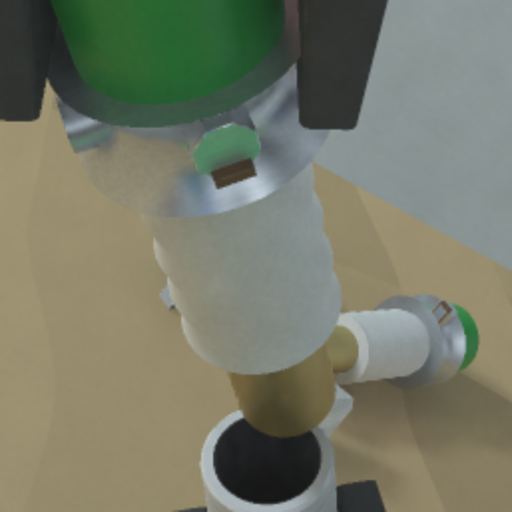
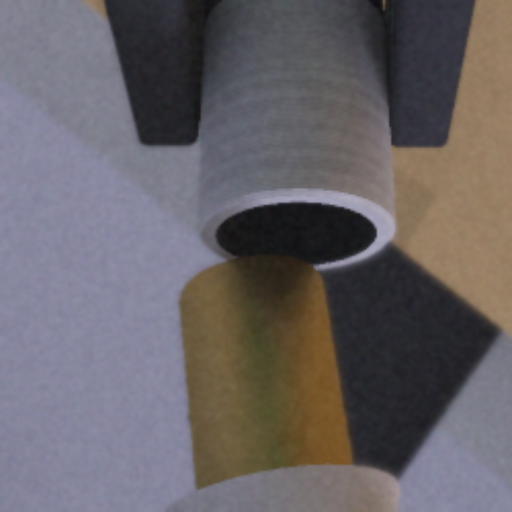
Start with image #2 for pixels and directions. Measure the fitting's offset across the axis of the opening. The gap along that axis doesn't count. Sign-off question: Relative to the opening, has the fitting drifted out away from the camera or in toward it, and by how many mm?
Out away from the camera, 7.3 mm
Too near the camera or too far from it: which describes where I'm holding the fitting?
Too far from it.
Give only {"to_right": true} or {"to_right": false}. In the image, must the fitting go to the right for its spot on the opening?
{"to_right": true}
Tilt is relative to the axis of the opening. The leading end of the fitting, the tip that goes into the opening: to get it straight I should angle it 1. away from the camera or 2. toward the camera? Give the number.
2
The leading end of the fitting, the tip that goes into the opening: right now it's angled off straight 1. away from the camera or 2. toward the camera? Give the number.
1
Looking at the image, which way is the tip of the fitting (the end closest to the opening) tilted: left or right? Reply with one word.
left
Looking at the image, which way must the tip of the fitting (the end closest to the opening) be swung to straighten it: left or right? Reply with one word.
right
